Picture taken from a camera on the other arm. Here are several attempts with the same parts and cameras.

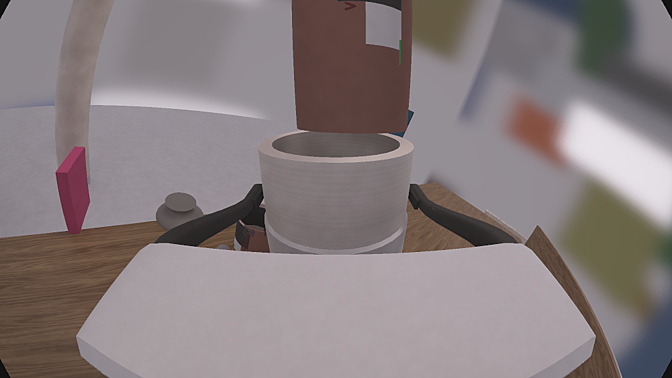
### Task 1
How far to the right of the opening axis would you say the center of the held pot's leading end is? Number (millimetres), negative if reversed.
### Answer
8
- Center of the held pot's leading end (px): (351, 126)
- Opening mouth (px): (335, 140)
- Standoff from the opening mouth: 6 mm

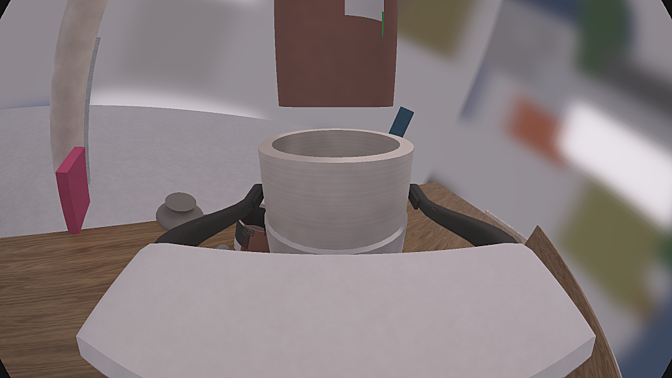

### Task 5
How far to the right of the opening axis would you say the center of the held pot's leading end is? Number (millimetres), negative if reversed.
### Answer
0
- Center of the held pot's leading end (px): (336, 103)
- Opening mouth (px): (335, 140)
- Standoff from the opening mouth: 17 mm

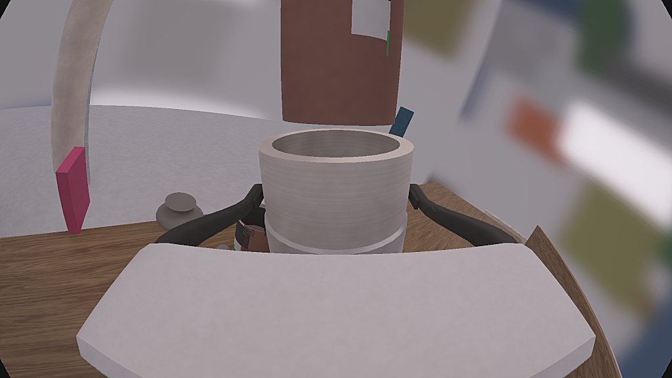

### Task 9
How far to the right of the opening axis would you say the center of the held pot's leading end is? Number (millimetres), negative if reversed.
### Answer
1
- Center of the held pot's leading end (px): (338, 119)
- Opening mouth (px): (335, 140)
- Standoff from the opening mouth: 10 mm

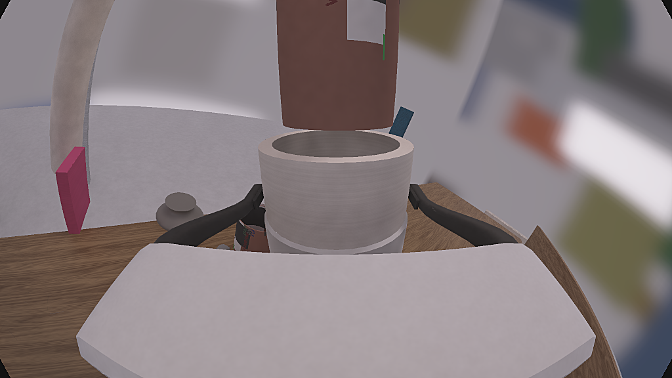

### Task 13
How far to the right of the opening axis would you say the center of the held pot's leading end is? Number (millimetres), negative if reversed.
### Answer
1
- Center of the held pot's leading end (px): (337, 121)
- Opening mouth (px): (335, 140)
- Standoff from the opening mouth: 9 mm

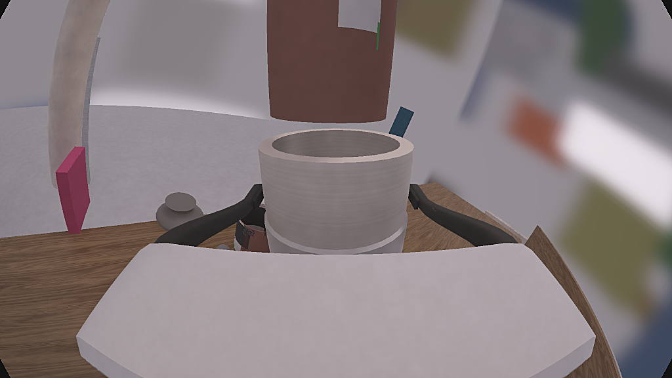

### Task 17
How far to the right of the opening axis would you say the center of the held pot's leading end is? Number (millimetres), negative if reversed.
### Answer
-4
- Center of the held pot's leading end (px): (328, 113)
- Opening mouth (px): (335, 140)
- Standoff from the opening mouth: 13 mm

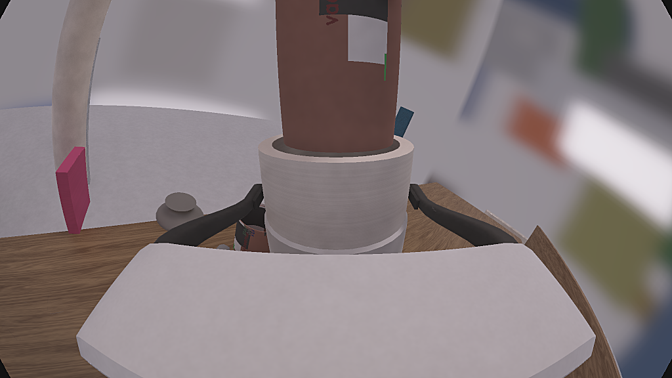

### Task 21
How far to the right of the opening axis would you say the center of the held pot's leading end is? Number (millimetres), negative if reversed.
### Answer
1
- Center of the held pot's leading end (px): (338, 138)
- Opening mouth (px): (335, 140)
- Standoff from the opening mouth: 0 mm

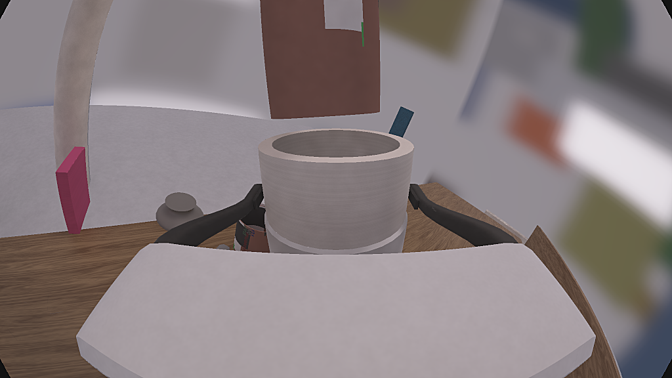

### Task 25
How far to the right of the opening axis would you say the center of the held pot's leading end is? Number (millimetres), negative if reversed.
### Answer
-5
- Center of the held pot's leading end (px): (325, 113)
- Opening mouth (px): (335, 140)
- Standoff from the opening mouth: 13 mm

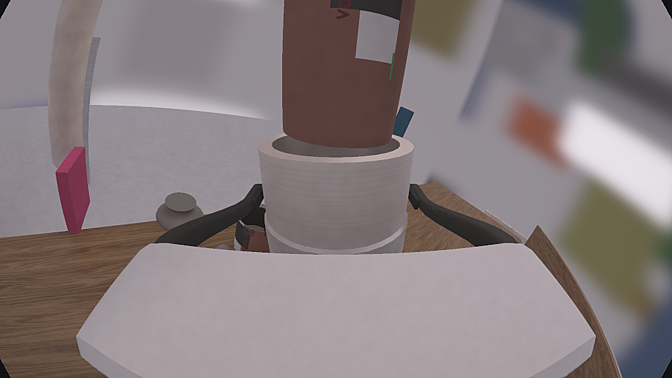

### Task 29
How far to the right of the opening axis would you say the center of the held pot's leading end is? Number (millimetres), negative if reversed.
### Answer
1
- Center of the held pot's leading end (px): (337, 129)
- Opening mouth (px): (335, 140)
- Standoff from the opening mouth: 5 mm
